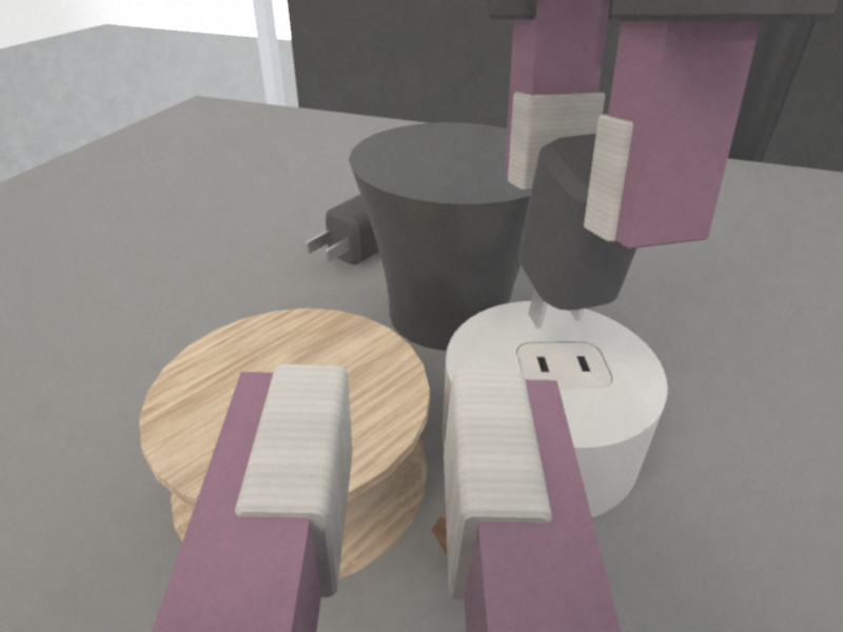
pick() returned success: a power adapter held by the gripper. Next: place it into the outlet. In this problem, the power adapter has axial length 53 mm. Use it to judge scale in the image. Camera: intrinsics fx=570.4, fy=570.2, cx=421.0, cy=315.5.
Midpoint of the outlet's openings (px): (563, 364)
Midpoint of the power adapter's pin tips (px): (553, 317)
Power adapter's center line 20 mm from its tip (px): (568, 267)
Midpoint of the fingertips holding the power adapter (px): (588, 203)
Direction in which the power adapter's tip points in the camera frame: [-0.03, 0.69, 0.72]
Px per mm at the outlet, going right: 3.3
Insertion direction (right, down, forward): [-0.02, 0.80, 0.60]
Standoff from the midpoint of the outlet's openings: 15.8 mm
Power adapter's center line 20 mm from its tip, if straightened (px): (565, 260)
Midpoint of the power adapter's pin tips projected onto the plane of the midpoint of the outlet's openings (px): (546, 357)
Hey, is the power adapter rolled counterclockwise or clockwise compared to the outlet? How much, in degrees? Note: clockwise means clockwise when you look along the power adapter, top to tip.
14 deg counterclockwise
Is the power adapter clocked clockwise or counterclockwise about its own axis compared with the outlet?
Counterclockwise
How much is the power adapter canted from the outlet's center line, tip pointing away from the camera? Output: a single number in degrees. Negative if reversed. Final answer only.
+9
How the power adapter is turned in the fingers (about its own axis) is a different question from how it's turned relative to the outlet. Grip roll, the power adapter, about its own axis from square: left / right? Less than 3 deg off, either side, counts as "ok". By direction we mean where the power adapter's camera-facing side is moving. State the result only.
ok
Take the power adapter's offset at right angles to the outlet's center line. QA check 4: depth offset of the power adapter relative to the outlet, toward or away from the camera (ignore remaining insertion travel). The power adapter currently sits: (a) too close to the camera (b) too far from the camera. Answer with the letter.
b
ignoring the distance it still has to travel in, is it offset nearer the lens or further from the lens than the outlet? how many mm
further from the lens, 1.2 mm
